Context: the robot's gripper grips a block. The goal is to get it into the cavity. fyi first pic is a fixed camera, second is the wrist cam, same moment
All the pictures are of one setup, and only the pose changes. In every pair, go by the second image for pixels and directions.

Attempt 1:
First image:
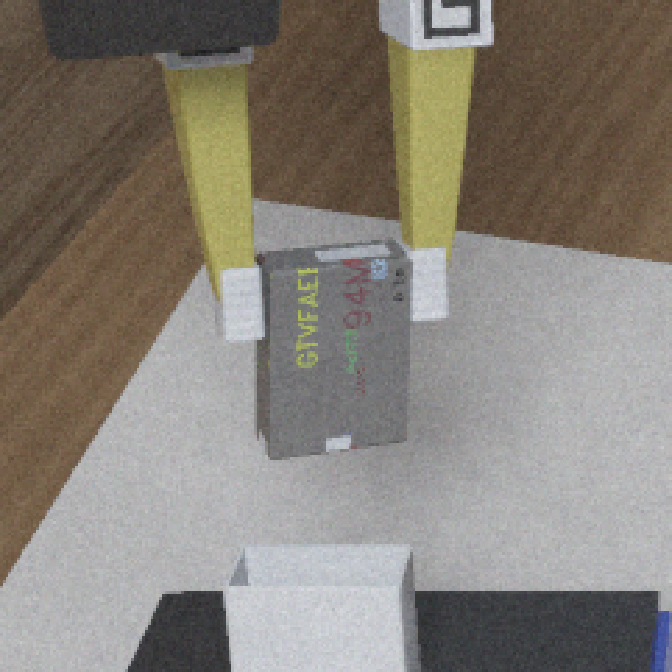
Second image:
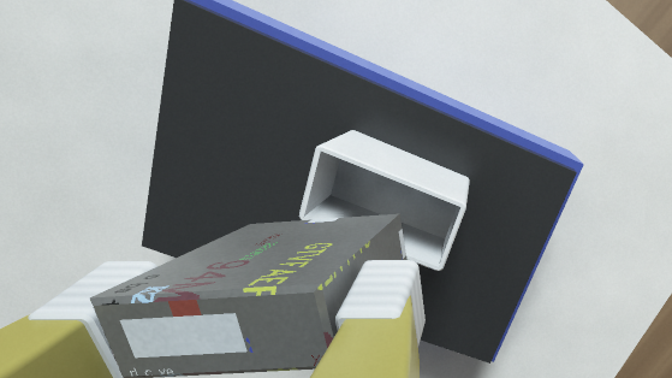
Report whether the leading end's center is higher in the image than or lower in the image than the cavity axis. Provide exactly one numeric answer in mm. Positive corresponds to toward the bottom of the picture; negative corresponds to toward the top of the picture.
-0.1
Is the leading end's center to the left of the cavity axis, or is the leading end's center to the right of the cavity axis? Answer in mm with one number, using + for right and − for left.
-5.2

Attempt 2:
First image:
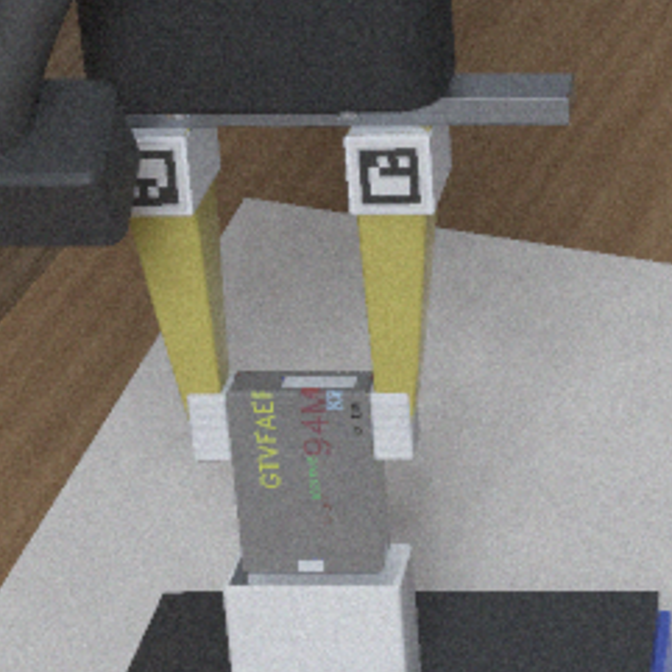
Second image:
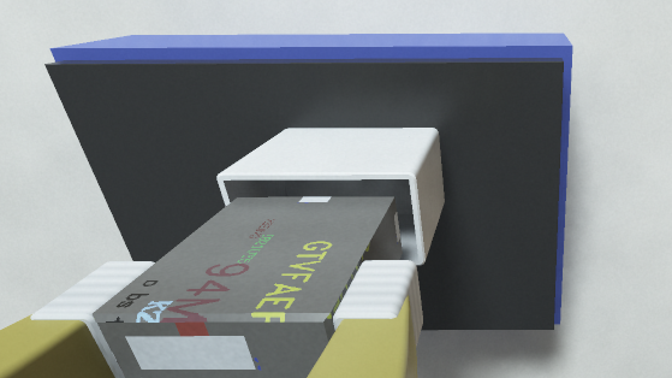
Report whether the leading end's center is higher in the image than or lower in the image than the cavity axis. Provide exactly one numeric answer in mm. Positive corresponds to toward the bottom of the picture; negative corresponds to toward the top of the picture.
0.0
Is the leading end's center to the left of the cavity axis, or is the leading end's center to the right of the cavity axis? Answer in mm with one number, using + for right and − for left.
0.0
